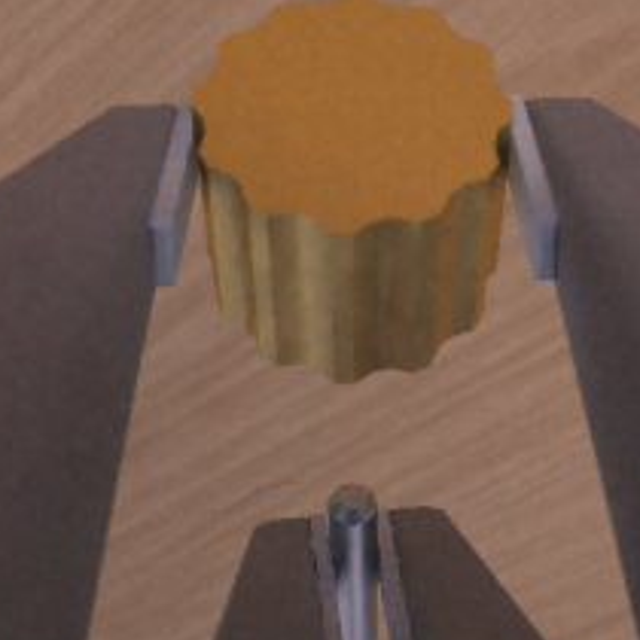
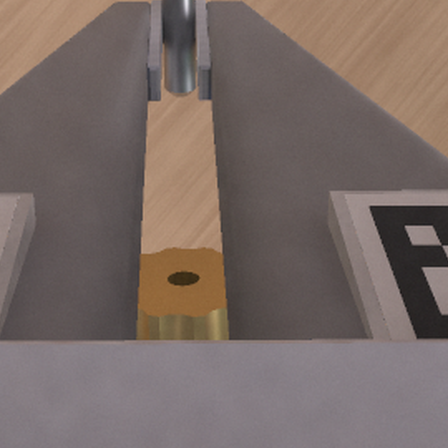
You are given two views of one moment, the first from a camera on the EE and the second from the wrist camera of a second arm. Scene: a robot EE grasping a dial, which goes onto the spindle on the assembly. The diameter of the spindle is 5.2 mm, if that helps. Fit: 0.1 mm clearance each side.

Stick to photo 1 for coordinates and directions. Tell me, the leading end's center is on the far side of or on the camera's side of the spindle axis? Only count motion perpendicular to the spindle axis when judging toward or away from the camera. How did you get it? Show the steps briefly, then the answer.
Photo 1: leading end at (352,256), spindle at (352,496)
Photo 2: leading end at (183,278), spindle at (180,93)
Let g be the gap along the axis, d the offset away from photo 1's camera, and s the offset to the right in photo 1
s ≈ 0.5 mm
In photo 1 it looks 20.8 mm out along the axis: 0.61 g + 0.8 d = 20.8
In photo 2 it looks 30.2 mm out along the axis: 0.93 g - 0.36 d + 0.04 s = 30.2
Solving: g = 32.8 mm, d = 1.0 mm
Answer: far side

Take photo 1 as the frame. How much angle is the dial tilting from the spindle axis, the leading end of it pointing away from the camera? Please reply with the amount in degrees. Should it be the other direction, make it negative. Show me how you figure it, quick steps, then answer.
If it were straight, the dial would be seen about 46° from end-on
It's seen about 36° from end-on
Its tail end leans 46 - 36 = 10° towards the camera, so its leading end points away from the camera
Answer: 10
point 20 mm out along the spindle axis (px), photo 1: (349,362)
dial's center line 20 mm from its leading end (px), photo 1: (351,110)
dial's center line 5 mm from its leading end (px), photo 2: (184,308)
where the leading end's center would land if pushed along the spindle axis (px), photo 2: (177,91)
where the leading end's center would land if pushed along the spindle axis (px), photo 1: (356,487)

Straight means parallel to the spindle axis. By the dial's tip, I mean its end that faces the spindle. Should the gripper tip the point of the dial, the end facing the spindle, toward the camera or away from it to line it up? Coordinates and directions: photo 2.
Toward the camera

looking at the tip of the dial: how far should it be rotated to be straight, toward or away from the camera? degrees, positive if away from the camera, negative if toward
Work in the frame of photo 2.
-10°
